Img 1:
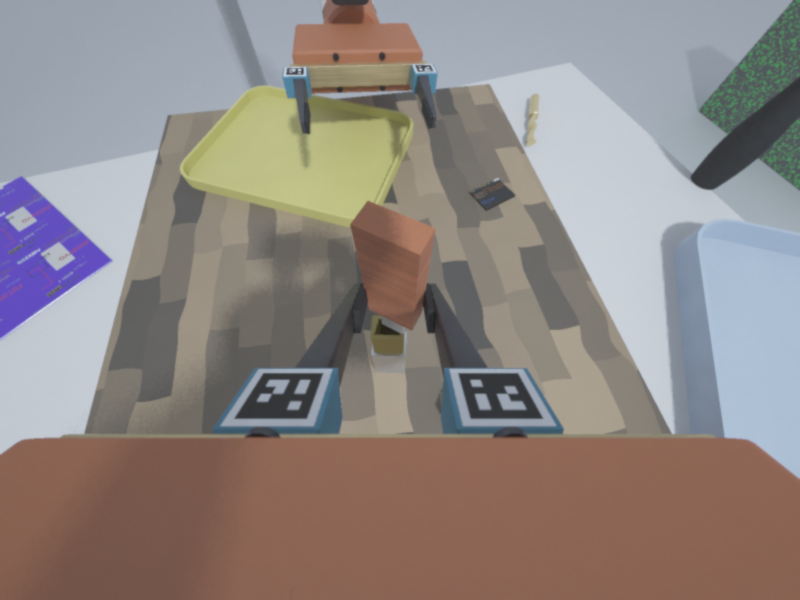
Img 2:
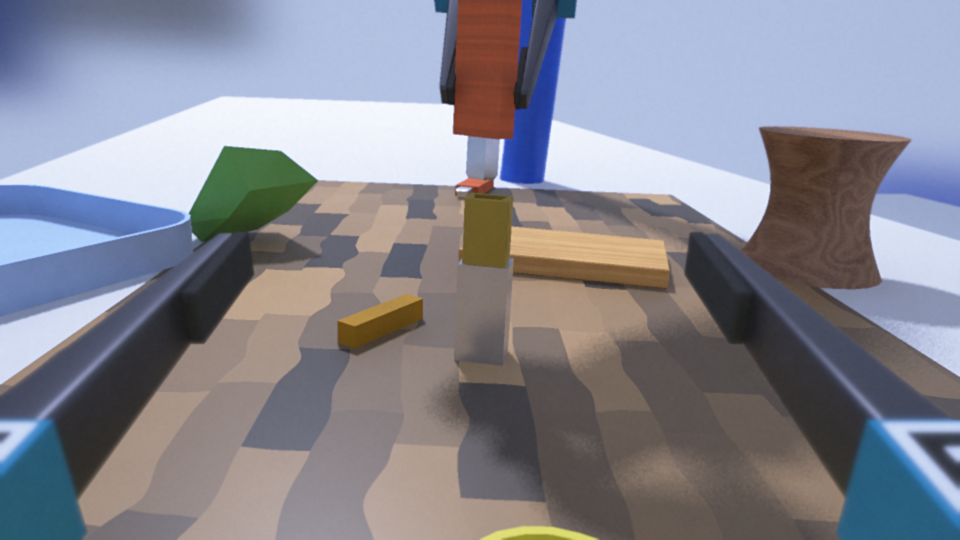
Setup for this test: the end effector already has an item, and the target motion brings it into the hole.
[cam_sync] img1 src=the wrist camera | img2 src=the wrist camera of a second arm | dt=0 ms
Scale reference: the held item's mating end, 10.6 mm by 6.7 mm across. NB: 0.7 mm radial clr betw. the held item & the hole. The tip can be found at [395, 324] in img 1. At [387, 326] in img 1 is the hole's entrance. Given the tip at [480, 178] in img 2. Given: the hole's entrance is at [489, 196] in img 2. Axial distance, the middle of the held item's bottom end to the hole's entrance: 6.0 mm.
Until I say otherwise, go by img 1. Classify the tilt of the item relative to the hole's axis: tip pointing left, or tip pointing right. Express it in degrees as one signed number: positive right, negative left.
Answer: 0.4

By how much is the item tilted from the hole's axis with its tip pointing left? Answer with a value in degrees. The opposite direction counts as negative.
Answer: -0.4

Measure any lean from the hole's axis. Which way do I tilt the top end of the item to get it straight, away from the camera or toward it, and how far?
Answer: Away from the camera, 1.7 degrees

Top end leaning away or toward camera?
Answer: toward

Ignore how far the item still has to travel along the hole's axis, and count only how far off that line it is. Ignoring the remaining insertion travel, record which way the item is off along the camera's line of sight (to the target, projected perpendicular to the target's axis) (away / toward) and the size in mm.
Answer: Toward, 1.3 mm

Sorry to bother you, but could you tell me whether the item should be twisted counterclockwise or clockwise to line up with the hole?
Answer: Counterclockwise

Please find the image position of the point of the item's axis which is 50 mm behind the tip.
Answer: [394, 267]

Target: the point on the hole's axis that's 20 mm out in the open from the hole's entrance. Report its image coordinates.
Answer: [386, 308]

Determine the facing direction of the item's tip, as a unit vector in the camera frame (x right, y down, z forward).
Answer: [0.00, 0.42, 0.91]

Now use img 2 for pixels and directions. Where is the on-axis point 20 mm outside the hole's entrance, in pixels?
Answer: [492, 140]

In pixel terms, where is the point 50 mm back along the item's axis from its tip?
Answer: [488, 31]

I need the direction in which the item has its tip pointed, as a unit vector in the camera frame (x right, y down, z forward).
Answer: [-0.05, 0.96, 0.26]

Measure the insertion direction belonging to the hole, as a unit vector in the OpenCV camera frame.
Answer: [-0.05, 0.96, 0.29]

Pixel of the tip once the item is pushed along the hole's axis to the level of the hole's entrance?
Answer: [479, 195]

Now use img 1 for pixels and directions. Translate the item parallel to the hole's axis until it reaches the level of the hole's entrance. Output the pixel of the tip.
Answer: [396, 328]

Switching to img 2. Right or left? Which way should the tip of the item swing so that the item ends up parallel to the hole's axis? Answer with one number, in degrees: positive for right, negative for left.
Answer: 0.5
